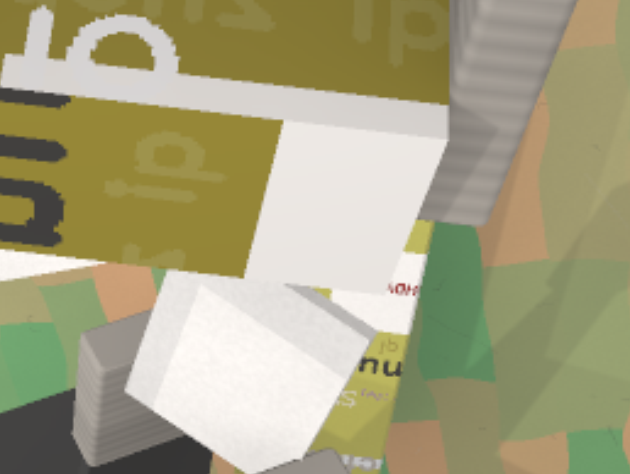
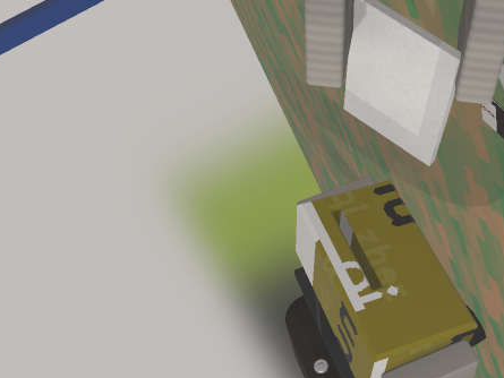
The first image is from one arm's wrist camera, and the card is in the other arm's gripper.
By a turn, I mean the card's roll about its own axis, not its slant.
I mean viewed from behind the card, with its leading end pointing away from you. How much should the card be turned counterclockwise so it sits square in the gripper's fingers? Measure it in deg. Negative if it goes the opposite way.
31.2
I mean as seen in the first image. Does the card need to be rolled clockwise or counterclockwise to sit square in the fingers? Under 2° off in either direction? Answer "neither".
Clockwise
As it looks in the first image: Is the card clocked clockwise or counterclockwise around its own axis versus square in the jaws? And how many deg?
31.2° counterclockwise
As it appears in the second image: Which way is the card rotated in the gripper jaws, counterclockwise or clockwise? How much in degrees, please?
31.2° clockwise
